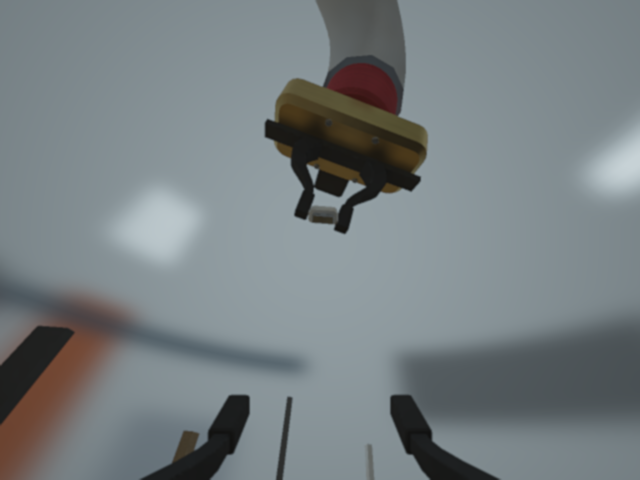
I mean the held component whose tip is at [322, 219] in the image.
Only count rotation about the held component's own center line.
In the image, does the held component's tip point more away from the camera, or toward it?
toward

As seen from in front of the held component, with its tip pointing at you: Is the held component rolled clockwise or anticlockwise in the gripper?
anticlockwise

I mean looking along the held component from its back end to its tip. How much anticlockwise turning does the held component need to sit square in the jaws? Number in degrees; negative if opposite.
15.6
